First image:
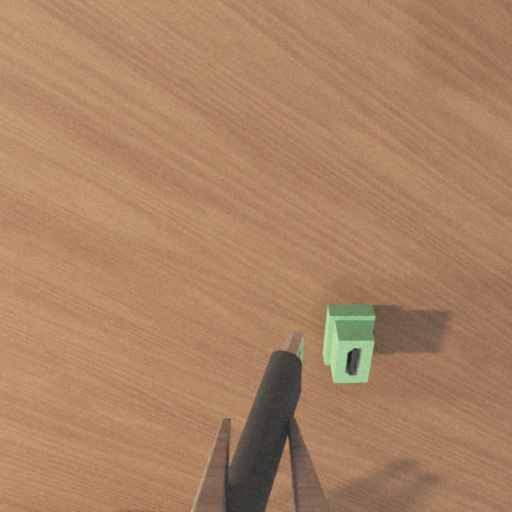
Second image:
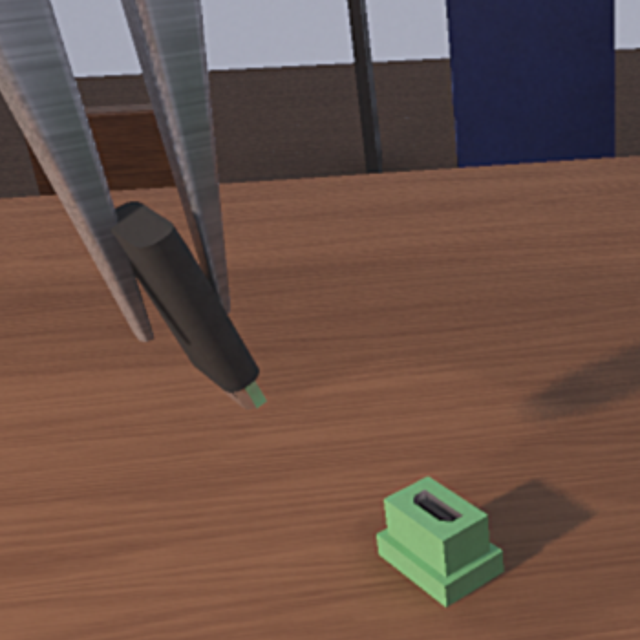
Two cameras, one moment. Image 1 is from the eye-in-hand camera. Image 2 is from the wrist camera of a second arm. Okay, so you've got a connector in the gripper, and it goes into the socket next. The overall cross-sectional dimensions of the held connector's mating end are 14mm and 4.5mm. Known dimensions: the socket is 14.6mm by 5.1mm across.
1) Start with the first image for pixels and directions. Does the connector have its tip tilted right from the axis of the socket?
Yes
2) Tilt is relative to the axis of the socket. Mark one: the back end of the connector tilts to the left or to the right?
left
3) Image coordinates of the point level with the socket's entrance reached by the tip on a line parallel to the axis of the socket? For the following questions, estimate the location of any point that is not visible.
(290, 286)
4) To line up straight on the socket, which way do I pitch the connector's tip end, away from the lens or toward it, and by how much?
Away from the lens, 3°
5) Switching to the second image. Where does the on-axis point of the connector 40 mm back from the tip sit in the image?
(161, 262)
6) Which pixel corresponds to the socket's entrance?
(435, 507)
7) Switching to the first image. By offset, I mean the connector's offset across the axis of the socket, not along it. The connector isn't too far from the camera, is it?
No, it isn't.
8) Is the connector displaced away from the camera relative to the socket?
No
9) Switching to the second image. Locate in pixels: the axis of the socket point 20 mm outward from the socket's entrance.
(427, 432)
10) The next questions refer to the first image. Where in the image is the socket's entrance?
(353, 362)
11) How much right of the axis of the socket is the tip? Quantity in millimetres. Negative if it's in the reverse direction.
-17.4
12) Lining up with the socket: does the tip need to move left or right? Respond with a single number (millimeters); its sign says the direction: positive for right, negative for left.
+17.4
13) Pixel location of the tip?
(295, 346)
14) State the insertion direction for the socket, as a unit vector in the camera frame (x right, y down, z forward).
[-0.01, -0.53, 0.84]
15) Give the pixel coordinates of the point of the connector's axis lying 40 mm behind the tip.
(249, 483)
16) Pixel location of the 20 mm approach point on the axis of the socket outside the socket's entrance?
(362, 410)
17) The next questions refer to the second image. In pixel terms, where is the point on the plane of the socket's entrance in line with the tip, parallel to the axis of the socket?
(260, 487)
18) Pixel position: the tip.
(242, 394)
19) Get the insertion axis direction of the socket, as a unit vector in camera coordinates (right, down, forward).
[0.02, 0.91, 0.42]
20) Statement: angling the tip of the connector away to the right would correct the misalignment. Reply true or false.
false
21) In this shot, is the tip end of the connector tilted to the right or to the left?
It's tilted to the right.
